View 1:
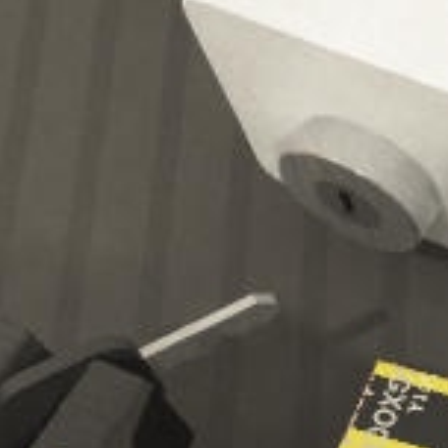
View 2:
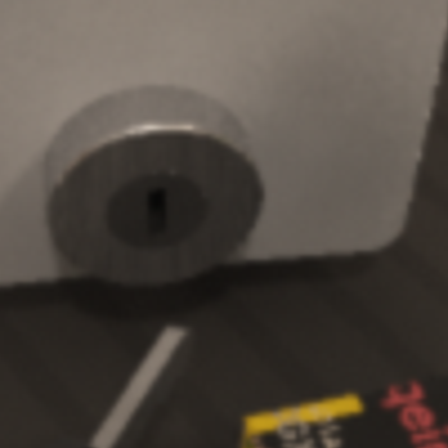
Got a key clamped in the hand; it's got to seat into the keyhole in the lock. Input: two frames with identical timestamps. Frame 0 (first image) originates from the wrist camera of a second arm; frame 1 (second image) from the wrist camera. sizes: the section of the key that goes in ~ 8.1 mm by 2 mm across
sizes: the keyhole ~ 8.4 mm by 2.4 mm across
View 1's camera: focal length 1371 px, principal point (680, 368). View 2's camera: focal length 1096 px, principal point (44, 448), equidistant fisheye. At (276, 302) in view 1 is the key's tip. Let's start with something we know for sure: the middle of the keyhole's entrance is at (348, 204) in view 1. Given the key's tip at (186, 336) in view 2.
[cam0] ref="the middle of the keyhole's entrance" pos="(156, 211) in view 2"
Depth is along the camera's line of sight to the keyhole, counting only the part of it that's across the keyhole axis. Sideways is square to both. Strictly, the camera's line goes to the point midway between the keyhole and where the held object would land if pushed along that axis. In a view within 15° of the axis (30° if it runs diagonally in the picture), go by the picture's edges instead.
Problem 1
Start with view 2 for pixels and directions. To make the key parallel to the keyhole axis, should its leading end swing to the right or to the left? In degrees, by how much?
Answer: Left, 33.4°
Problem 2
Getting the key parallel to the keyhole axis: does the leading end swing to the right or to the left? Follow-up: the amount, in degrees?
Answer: Left, 33.4°
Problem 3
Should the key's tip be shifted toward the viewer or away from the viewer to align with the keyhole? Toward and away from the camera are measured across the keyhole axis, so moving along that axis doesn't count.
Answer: Away
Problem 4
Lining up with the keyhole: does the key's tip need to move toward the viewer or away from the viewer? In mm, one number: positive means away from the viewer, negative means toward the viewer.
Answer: 3
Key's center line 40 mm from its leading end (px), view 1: (60, 408)
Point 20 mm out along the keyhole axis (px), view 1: (293, 289)
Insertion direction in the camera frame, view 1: [0.40, -0.82, 0.40]
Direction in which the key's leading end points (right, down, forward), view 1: [0.85, -0.47, 0.25]
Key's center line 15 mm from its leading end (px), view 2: (128, 425)
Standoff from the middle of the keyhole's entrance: 24 mm
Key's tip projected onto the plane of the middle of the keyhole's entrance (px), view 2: (156, 198)
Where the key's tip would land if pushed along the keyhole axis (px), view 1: (345, 196)
